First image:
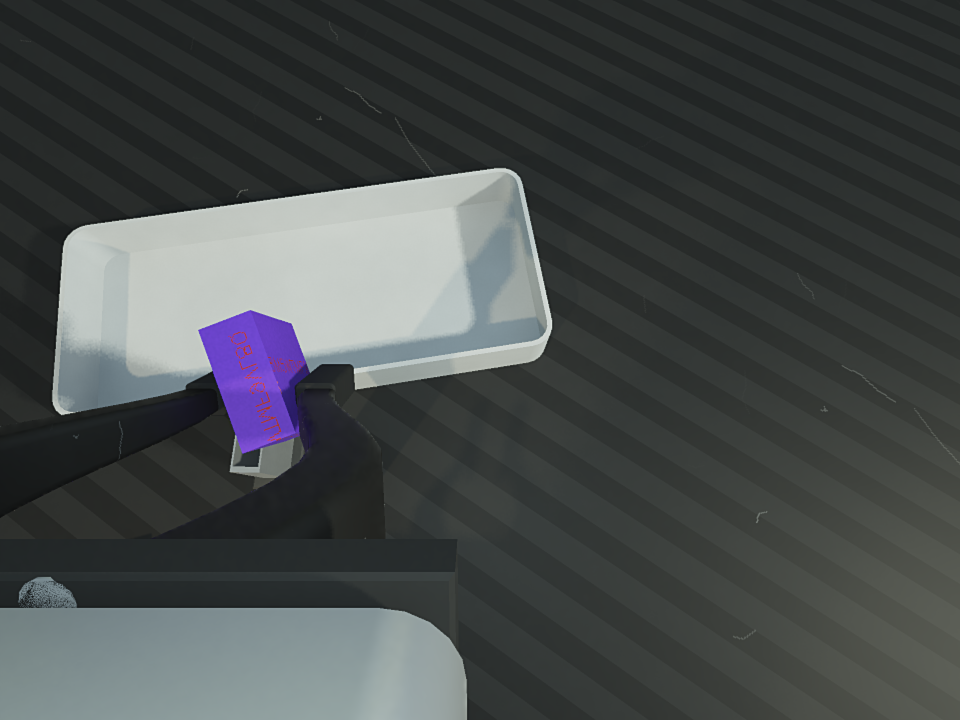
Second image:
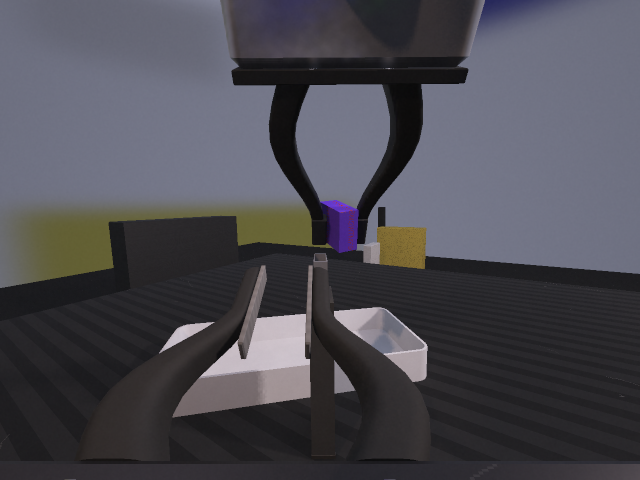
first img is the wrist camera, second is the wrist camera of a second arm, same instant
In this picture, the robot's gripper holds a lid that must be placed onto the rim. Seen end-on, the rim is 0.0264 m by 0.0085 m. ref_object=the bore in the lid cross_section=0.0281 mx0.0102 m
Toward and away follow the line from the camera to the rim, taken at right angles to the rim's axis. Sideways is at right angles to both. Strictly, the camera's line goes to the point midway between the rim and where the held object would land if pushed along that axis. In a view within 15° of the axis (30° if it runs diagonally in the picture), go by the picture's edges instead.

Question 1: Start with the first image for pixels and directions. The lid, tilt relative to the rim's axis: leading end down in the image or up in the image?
Up
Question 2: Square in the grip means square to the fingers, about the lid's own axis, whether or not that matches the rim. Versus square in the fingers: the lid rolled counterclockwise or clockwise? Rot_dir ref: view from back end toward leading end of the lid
Counterclockwise
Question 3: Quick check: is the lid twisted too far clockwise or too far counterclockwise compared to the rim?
counterclockwise
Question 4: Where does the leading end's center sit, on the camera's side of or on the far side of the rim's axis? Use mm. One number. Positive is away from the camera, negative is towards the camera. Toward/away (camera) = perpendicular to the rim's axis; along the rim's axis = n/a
-6
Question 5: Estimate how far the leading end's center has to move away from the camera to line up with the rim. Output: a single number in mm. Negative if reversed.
6
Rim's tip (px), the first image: [251, 426]
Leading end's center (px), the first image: [289, 382]
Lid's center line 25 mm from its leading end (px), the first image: [250, 381]
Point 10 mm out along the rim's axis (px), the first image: [235, 420]
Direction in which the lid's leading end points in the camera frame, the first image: [0.00, 0.05, 1.00]
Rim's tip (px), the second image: [320, 257]
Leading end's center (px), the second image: [337, 243]
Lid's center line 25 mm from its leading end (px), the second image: [337, 209]
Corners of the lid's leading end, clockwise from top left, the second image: [320, 237], [335, 235], [356, 249], [339, 253]
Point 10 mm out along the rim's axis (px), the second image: [320, 242]
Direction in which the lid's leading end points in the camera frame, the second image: [0.01, 0.93, 0.36]
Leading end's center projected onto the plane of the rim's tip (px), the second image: [337, 253]
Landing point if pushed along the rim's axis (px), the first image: [297, 388]
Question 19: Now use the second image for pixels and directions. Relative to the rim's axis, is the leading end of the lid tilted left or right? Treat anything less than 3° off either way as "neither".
neither
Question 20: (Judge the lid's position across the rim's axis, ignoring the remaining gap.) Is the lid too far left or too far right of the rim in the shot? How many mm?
Right, 12 mm
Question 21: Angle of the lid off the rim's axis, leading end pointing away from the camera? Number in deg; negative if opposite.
14
